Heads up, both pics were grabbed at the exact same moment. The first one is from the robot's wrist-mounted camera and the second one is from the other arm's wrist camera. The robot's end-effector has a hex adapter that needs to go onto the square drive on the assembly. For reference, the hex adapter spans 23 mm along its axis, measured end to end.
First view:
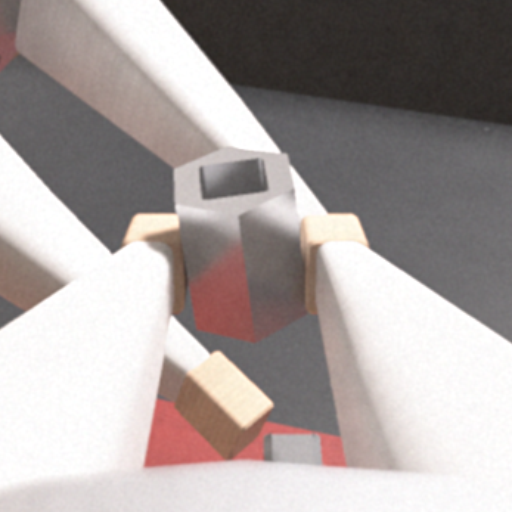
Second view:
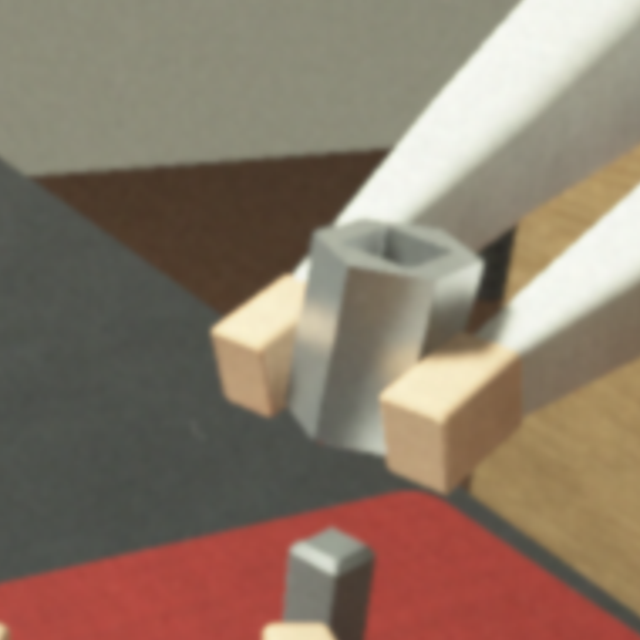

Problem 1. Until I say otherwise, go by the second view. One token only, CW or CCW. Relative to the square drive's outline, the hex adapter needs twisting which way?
CW

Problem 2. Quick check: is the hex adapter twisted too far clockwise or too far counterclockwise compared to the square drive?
counterclockwise

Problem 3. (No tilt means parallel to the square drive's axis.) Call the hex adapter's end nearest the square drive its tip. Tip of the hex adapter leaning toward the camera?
No

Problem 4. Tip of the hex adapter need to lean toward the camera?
Yes

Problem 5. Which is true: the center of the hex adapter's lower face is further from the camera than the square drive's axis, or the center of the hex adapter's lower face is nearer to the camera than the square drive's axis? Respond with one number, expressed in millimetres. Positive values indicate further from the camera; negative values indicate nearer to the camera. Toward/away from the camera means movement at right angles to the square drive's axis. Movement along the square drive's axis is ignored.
-10

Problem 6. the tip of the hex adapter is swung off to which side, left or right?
left

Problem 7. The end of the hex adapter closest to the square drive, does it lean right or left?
It leans left.
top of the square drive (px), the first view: (292, 450)
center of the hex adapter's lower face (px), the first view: (249, 303)
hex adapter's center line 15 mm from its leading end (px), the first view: (239, 224)
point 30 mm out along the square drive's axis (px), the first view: (297, 305)
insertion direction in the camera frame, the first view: [0.00, 0.88, 0.48]
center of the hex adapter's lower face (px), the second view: (359, 418)
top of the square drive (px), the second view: (333, 544)
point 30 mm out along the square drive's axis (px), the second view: (356, 352)
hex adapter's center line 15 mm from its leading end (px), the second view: (383, 310)
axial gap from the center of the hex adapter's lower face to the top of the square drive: 25 mm
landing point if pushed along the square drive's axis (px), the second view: (339, 580)
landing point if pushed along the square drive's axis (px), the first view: (249, 418)
